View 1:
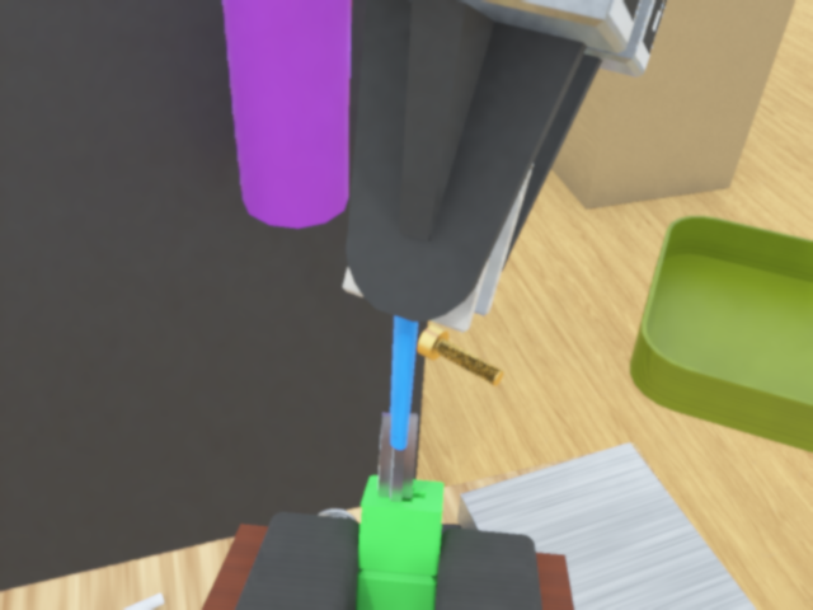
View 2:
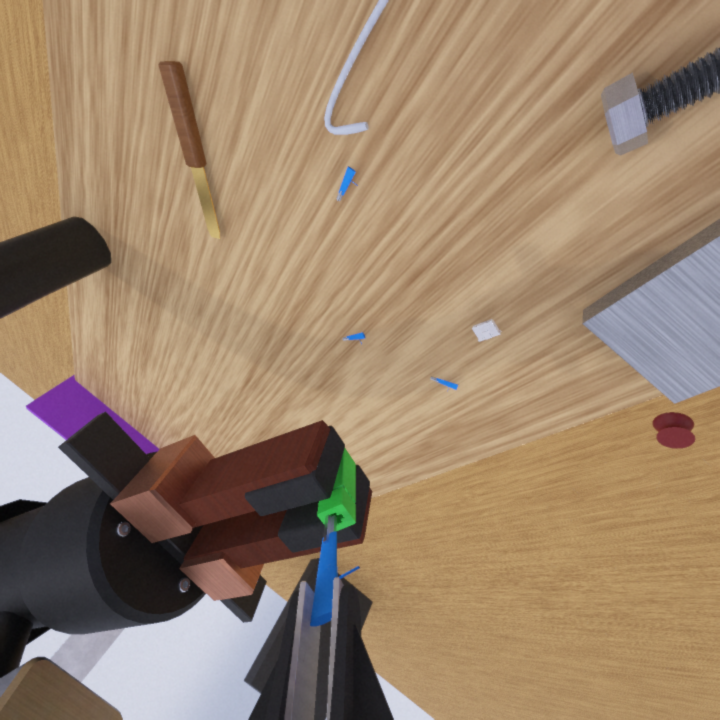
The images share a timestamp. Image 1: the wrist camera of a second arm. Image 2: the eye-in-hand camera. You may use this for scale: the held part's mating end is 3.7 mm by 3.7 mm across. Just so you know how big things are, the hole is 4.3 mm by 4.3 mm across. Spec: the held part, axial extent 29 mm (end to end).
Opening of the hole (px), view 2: (336, 518)
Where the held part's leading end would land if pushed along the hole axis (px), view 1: (394, 496)
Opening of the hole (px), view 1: (404, 493)
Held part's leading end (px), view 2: (331, 518)

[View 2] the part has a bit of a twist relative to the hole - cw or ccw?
ccw

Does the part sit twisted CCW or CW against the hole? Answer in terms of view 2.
It sits twisted 9° CCW.

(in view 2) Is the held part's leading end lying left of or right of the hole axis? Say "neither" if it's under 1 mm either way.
Left

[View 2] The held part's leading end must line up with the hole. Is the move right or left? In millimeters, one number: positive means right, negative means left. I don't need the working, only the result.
2
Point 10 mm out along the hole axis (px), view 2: (334, 548)
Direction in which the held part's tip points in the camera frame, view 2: [-0.01, -0.40, 0.92]
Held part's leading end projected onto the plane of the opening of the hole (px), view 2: (331, 518)
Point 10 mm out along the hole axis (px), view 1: (410, 405)
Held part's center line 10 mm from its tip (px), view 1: (400, 406)
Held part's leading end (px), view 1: (394, 495)

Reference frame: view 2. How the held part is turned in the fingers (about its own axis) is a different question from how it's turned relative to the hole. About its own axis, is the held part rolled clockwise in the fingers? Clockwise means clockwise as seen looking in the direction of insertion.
No

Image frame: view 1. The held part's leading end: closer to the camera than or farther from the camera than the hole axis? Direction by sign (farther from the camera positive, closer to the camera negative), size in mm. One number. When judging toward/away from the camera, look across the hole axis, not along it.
-1

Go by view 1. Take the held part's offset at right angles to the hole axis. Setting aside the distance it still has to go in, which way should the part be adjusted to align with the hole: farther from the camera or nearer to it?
Farther
